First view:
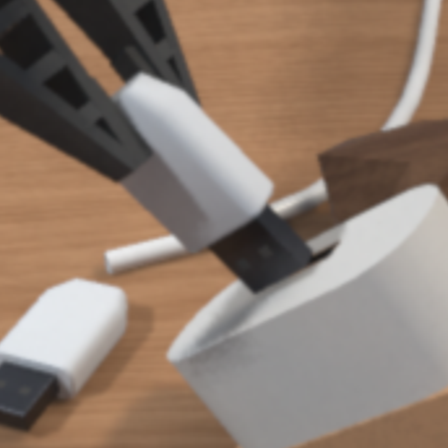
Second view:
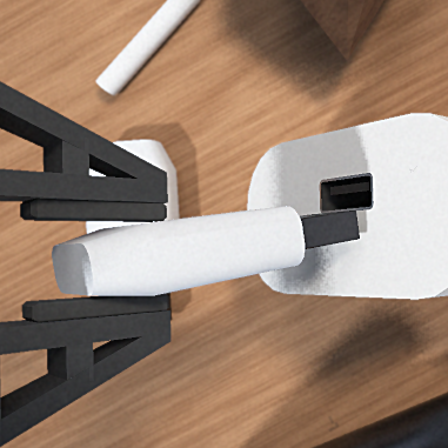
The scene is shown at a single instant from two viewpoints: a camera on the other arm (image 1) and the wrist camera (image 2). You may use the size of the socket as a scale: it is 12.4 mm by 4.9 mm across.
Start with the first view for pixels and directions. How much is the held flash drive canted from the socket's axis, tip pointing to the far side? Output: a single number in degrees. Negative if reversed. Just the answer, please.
+5.3
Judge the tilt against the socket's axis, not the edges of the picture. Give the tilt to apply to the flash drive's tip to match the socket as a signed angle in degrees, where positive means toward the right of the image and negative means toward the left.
-6.0°
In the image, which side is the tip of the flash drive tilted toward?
Right
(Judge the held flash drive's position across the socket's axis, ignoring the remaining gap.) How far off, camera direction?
3 mm too close to the camera.
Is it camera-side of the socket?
Yes.
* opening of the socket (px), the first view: (306, 263)
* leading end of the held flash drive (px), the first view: (283, 273)
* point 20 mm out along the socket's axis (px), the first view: (230, 164)
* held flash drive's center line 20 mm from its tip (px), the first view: (196, 184)
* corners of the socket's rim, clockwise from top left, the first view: (286, 268), (340, 241), (328, 257), (273, 284)
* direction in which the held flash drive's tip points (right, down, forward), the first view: [0.68, 0.65, 0.34]
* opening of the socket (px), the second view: (345, 194)
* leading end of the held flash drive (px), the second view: (334, 226)
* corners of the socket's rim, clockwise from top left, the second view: (321, 182), (371, 175), (371, 206), (321, 211)
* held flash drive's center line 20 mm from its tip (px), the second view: (219, 245)
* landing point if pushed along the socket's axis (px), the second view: (343, 226)
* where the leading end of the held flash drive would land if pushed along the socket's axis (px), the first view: (290, 282)
